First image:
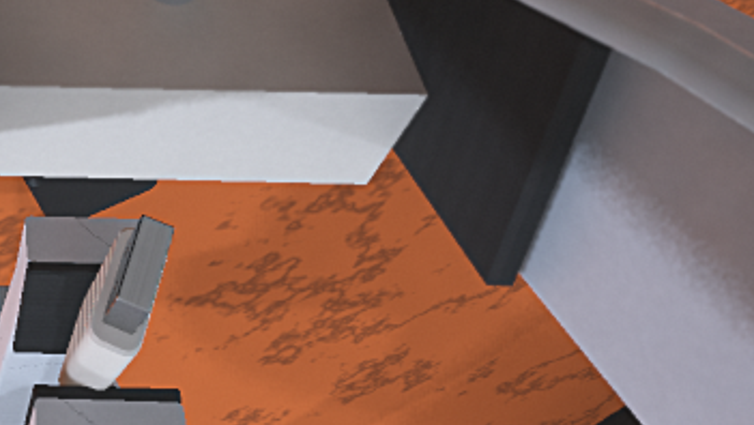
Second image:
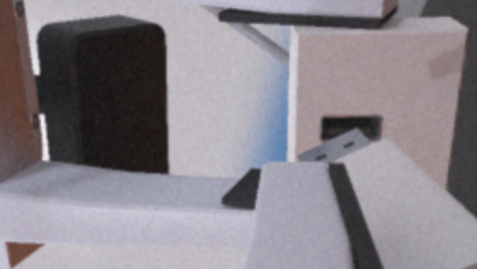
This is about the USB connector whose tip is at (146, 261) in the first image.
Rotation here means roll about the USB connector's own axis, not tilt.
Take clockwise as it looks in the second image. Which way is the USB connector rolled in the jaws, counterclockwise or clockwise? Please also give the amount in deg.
Counterclockwise, 22°
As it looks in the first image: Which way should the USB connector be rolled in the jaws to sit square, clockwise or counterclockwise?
Counterclockwise
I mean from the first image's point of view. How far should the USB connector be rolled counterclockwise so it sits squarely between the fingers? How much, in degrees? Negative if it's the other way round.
22
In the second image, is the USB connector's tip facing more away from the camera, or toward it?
Away
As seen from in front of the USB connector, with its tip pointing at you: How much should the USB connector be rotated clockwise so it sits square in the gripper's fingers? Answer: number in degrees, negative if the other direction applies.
-22
